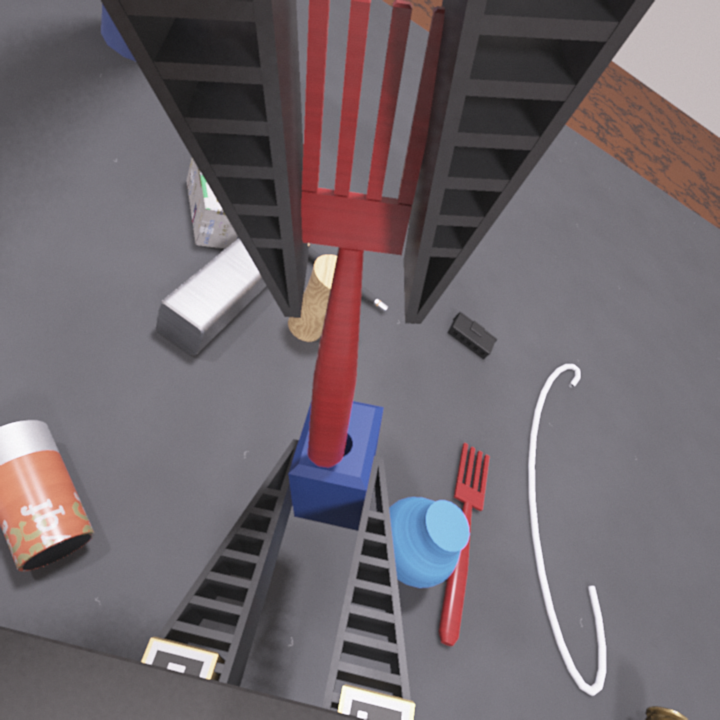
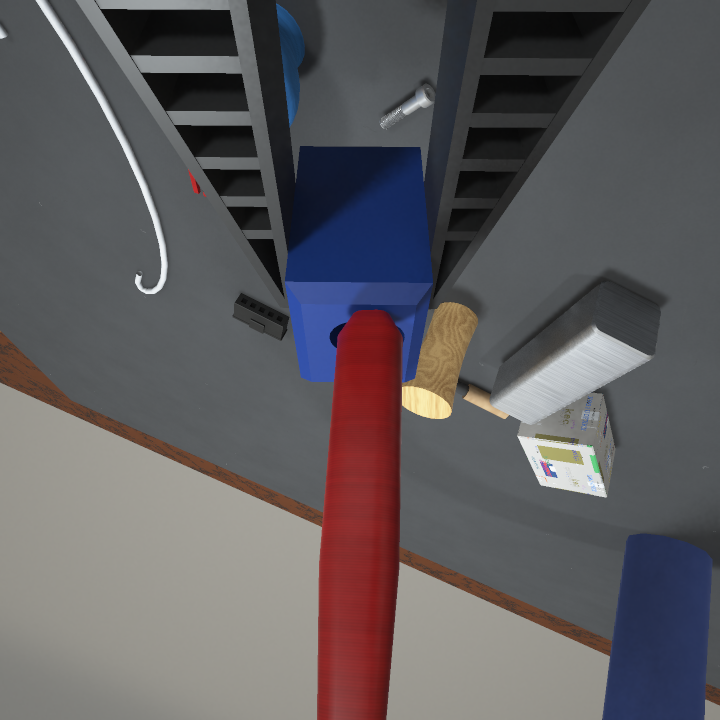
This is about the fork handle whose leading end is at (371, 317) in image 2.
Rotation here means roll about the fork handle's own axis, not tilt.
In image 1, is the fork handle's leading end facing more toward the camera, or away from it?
Away
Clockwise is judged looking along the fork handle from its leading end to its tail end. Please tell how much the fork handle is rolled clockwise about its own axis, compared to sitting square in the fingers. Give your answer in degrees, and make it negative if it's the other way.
-2
